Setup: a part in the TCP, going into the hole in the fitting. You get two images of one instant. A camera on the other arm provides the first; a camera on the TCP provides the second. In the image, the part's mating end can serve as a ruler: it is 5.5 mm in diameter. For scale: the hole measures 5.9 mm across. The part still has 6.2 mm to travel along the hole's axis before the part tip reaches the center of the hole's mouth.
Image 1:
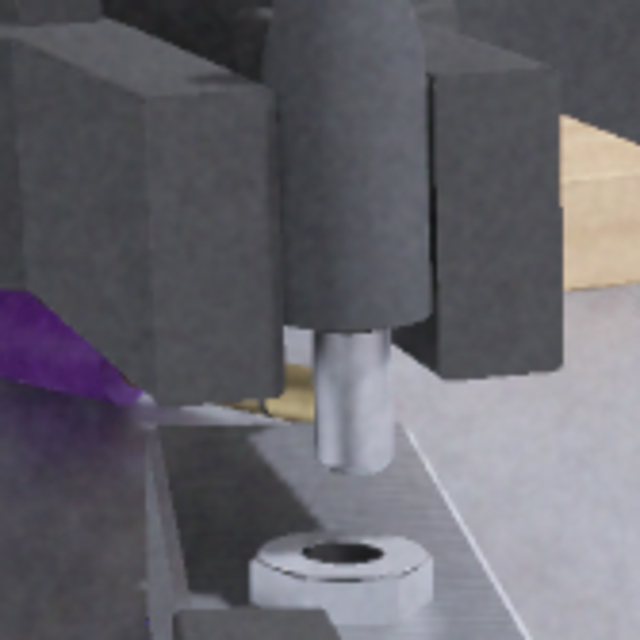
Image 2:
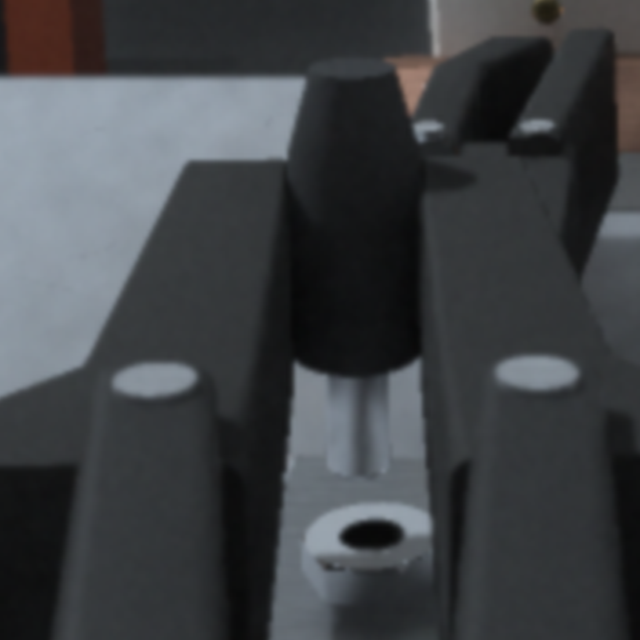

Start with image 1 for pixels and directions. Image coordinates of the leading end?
(355, 467)
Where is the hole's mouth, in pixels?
(342, 553)
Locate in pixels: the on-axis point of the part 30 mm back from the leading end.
(343, 38)
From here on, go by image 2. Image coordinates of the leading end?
(358, 471)
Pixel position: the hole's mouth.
(372, 535)
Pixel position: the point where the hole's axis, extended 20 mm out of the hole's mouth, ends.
(359, 320)
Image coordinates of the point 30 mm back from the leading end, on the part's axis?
(353, 136)
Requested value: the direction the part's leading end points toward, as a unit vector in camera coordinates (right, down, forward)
[0.01, 0.98, 0.21]
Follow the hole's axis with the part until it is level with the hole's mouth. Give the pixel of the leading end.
(362, 536)
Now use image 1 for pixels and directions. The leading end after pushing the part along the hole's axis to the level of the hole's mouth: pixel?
(354, 552)
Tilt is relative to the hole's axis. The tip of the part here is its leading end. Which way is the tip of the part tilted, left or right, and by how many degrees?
Right, 2 degrees
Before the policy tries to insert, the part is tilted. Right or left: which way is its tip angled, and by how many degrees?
Right, 2 degrees
